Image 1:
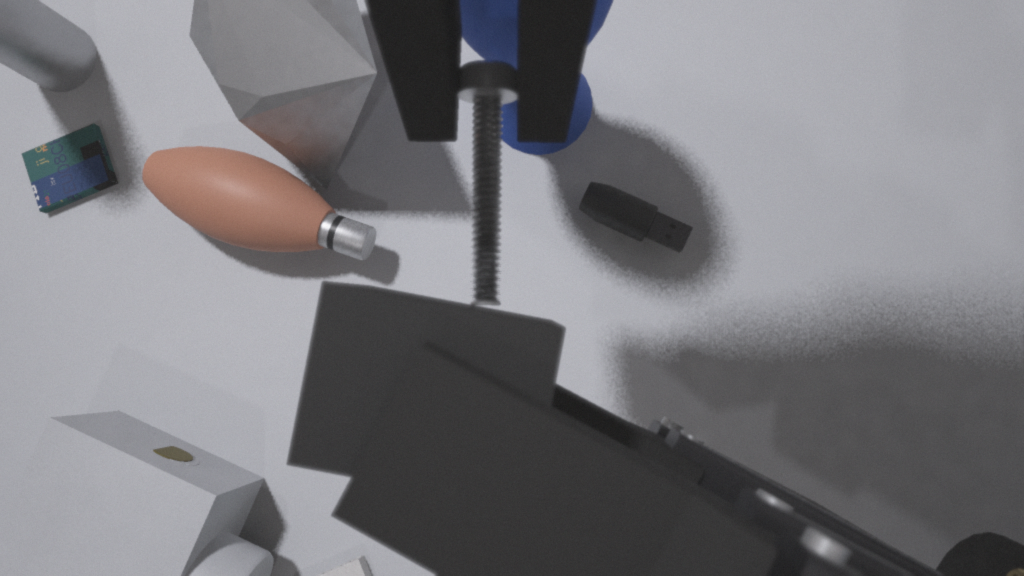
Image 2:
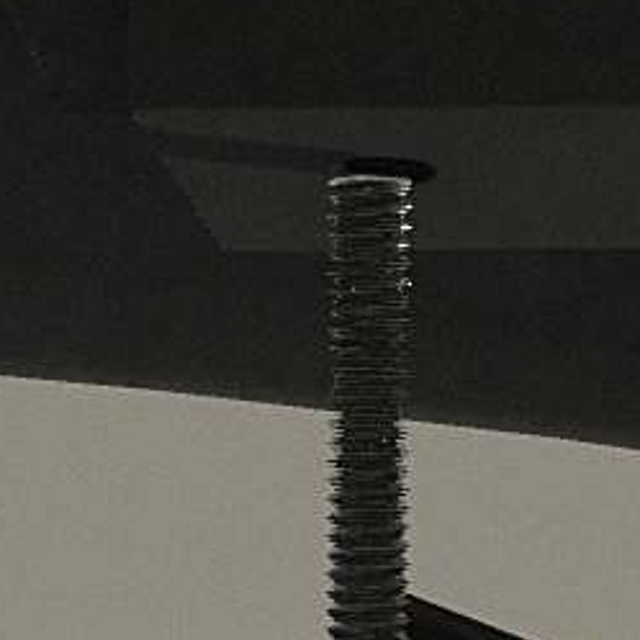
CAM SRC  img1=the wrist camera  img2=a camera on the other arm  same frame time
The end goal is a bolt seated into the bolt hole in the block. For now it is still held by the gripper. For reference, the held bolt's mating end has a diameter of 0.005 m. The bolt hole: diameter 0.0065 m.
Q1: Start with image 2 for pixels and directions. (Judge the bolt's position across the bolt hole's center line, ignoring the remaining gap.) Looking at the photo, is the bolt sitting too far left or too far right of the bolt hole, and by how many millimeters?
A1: Too far left, 0.8 mm

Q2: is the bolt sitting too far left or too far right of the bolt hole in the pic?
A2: too far left

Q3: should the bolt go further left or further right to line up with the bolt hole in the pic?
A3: further right

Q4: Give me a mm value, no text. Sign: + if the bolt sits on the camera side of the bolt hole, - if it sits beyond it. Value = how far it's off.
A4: 1.0

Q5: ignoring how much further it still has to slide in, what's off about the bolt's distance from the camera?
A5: it's too close

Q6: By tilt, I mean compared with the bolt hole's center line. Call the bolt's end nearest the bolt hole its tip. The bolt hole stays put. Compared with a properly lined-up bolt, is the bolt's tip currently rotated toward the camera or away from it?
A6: The tip is rotated 10° toward the camera.

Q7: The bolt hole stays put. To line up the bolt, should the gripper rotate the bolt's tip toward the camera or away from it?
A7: Rotate the tip 10° away from the camera.
